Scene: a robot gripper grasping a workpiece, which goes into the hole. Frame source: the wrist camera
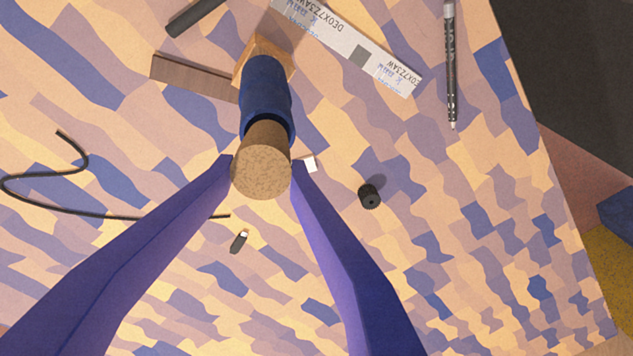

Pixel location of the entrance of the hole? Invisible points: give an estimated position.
(267, 134)

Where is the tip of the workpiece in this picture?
(267, 139)

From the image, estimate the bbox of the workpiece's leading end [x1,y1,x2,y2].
[247, 119, 287, 157]

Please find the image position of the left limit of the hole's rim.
(243, 136)

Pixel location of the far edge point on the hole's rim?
(269, 155)

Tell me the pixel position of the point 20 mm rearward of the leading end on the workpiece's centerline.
(264, 152)

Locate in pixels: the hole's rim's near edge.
(266, 112)

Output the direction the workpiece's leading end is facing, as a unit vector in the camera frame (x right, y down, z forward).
[-0.06, -0.44, 0.90]

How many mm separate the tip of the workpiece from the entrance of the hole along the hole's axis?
3 mm

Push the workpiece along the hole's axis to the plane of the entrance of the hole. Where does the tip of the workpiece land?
(267, 136)

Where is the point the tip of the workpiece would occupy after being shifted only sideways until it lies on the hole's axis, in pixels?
(268, 137)

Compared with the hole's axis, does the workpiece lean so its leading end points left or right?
right

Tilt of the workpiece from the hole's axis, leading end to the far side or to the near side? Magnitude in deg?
7° to the far side

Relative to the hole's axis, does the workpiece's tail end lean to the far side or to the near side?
near side
